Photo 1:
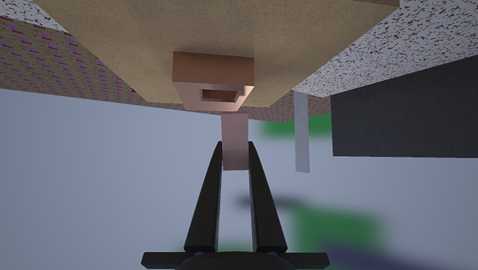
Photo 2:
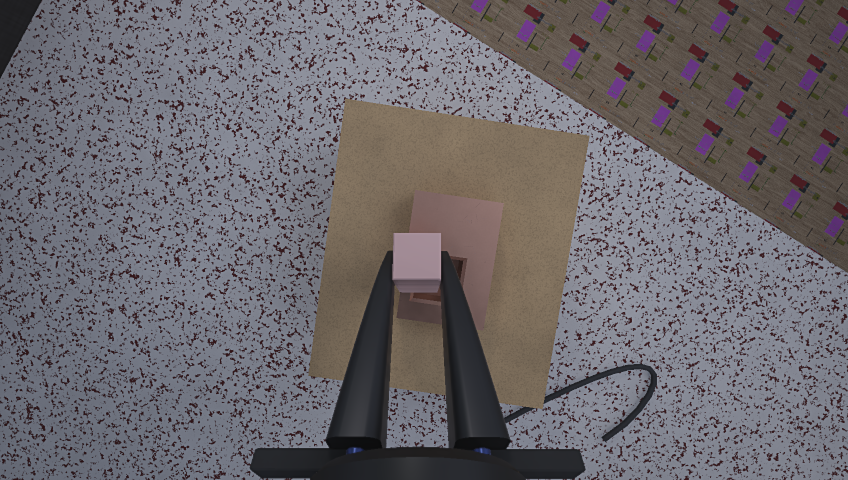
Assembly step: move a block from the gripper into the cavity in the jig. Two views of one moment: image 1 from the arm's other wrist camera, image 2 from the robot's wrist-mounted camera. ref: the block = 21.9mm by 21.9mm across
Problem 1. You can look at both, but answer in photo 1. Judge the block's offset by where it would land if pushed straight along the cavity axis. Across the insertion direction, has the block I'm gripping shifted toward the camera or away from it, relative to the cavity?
It has shifted away from the camera.
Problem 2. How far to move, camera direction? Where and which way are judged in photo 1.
4.9 mm toward the camera.
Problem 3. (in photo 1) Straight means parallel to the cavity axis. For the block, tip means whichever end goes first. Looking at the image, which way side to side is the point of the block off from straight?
Left
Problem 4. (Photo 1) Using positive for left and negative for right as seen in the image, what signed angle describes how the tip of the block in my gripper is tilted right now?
2.2°
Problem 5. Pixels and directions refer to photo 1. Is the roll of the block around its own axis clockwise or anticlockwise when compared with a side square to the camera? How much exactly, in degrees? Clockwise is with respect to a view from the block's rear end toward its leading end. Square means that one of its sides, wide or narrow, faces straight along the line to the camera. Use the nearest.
0.2° clockwise
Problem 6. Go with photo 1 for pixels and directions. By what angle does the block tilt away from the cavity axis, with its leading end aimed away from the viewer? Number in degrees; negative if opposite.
-17.7
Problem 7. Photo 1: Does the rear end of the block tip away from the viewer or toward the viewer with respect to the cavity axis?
Away
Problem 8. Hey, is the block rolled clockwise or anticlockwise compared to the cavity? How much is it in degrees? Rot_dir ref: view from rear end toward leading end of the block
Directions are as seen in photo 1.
8.1° anticlockwise
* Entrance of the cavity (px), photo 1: (219, 96)
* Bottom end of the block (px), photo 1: (234, 112)
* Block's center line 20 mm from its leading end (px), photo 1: (234, 135)
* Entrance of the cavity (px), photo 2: (438, 279)
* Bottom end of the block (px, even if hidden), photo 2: (418, 273)
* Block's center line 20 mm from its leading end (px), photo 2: (418, 267)
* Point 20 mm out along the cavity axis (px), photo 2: (440, 285)
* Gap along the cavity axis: 12.0 mm
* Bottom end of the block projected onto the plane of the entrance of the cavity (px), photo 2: (418, 271)
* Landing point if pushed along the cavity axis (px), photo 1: (234, 98)
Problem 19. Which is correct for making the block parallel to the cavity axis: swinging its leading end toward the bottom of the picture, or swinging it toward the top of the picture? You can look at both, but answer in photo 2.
Up
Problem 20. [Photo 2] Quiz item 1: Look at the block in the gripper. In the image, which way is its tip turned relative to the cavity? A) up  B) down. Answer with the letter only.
B
